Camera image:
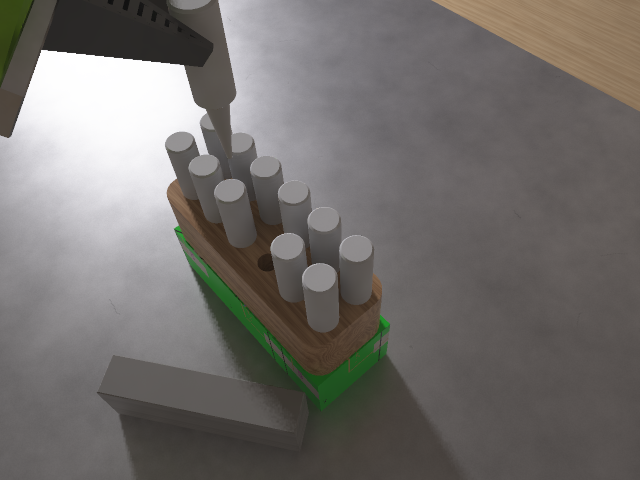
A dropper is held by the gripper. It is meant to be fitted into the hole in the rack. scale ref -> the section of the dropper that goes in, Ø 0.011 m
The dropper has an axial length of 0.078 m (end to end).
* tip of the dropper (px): (229, 157)
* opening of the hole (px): (267, 262)
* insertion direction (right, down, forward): [0.04, 0.55, 0.83]
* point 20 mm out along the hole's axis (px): (263, 242)
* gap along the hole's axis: 89 mm
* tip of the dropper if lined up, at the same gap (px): (244, 157)
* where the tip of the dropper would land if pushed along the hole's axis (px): (256, 262)
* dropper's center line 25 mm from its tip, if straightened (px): (219, 116)
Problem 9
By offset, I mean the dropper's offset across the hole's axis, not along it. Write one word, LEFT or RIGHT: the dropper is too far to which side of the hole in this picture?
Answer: LEFT
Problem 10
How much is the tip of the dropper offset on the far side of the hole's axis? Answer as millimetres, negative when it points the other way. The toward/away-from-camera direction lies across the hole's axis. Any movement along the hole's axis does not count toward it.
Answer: 2
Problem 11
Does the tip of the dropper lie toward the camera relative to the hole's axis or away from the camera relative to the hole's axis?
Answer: away
